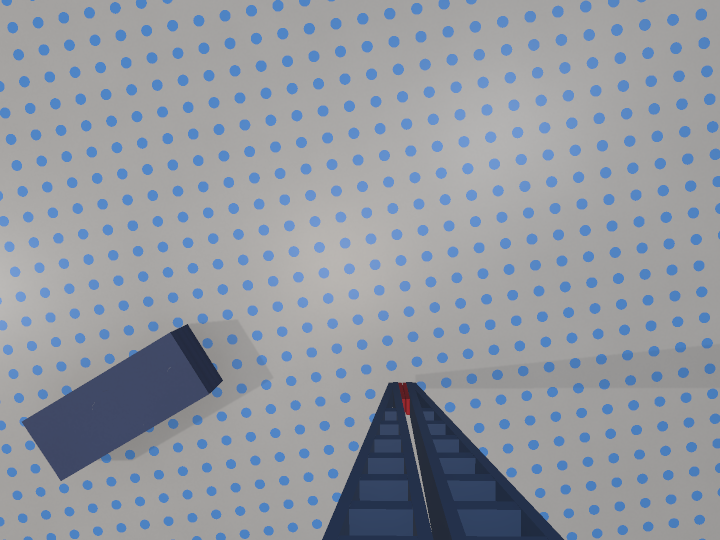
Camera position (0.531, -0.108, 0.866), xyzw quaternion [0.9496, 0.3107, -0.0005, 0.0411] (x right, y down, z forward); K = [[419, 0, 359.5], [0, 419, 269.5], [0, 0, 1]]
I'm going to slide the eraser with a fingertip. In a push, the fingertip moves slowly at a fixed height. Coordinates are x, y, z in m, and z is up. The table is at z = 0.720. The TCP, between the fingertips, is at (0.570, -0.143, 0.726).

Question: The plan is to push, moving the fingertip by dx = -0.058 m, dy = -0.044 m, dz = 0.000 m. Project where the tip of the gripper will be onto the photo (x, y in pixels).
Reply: (192, 391)

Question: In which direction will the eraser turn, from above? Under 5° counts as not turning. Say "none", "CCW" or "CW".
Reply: none

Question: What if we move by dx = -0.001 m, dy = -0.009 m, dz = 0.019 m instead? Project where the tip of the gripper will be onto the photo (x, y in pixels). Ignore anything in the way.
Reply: (385, 432)

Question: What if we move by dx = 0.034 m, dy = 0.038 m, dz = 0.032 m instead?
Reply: (606, 396)
